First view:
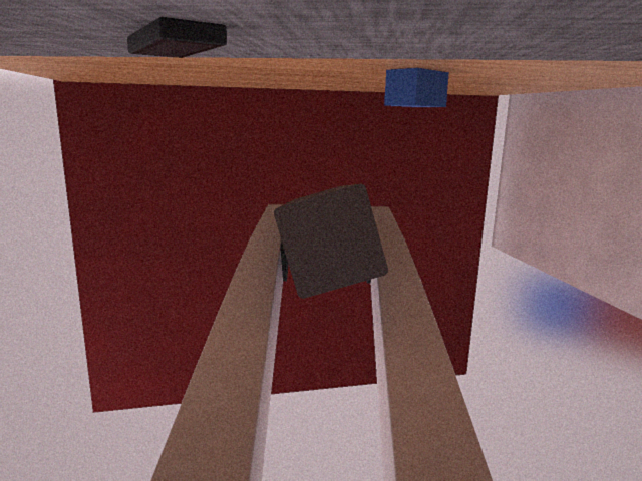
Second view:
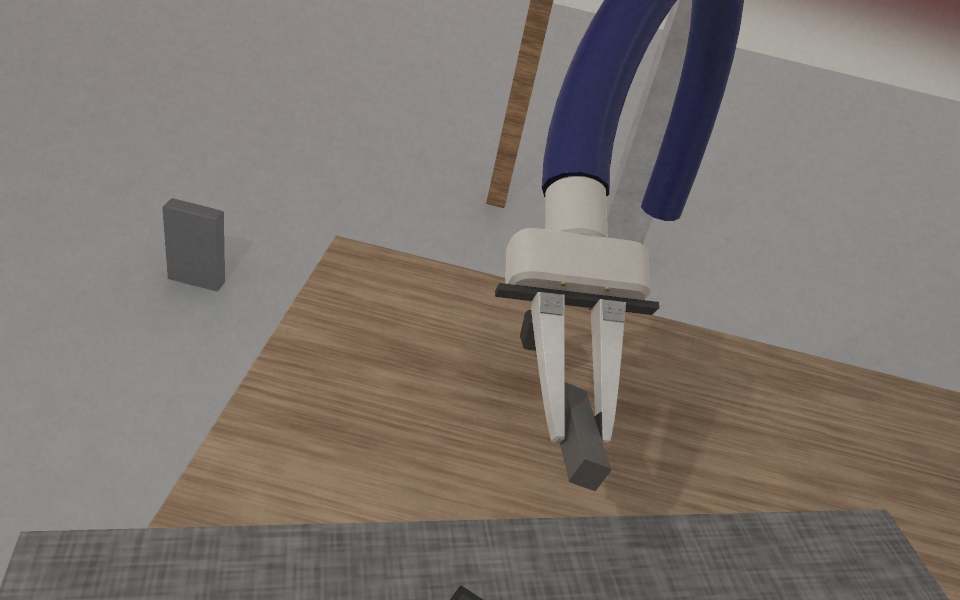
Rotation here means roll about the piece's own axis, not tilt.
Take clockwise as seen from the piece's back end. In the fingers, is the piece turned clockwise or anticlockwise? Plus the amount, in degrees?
Anticlockwise, 17°

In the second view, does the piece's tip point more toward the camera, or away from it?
Toward

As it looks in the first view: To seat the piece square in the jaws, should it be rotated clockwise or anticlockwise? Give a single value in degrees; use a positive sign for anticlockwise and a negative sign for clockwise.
-17
